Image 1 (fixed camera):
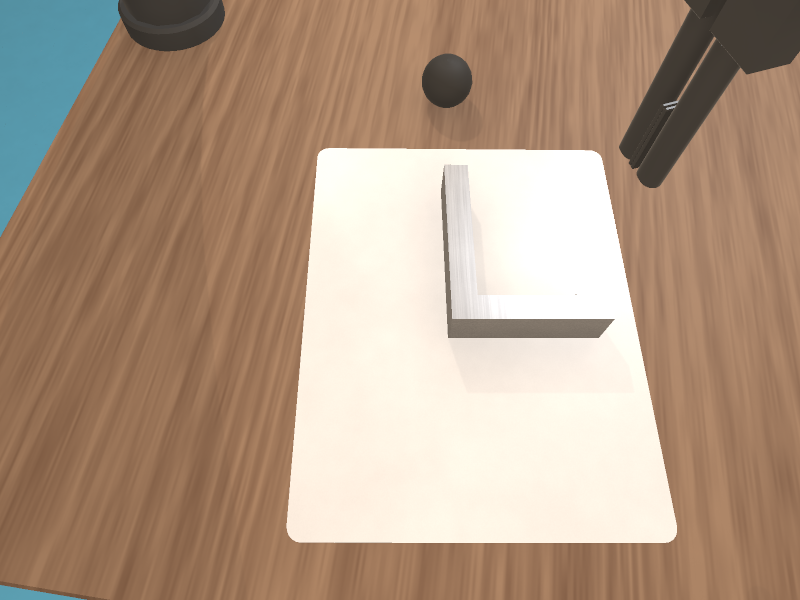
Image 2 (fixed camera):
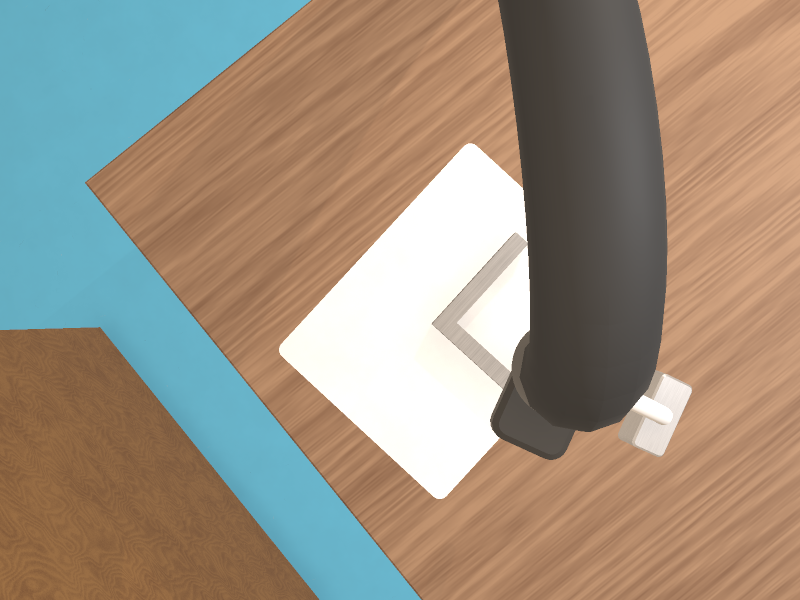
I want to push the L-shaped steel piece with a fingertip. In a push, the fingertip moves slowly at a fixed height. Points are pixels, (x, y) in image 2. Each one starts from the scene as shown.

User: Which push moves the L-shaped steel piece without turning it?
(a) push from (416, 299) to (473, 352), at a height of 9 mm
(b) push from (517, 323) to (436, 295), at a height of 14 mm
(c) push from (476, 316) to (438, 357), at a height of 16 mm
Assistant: (c)
